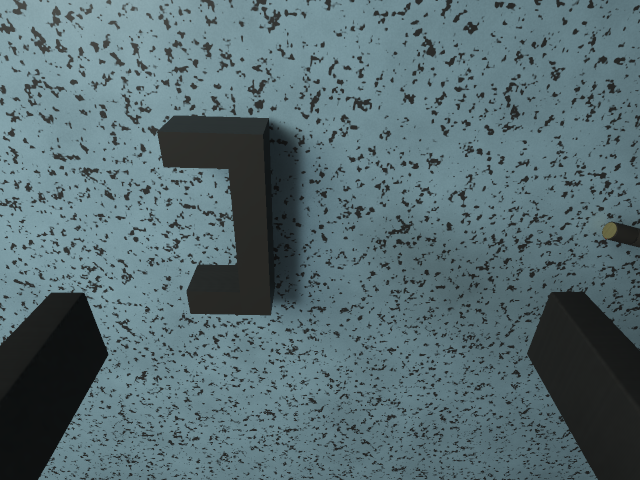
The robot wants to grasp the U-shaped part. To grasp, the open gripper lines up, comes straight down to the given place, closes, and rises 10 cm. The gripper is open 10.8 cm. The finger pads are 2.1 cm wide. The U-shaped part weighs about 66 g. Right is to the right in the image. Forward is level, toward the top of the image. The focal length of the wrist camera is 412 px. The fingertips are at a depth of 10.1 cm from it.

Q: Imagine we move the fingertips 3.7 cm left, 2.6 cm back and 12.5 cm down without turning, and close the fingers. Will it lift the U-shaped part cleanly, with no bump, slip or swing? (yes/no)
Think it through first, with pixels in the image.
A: Open fingertips: (149, 195) and (350, 195)
Their height above the table: 0.6 cm
Way in: clear.
The fingers overlap it by 2.0 cm from their tips.
Width at the pads: 1.6 cm
Once gripped, the pads press on it head-on.
Weight: about 66 g
Center of mass: (238, 223), 1.6 cm horizontally from the middle of where it's gripped
The pads can hold that.
Answer: yes
